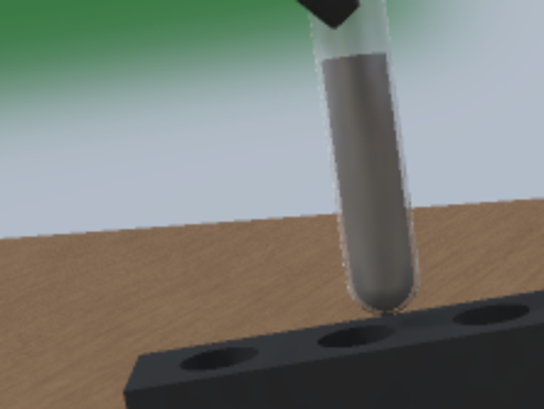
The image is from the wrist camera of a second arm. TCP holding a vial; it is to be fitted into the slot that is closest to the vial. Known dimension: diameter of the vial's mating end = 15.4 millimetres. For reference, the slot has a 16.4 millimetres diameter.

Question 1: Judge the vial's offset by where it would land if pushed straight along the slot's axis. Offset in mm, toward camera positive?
-3.8 mm
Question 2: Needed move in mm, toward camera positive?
3.8 mm
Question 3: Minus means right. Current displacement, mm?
-7.1 mm
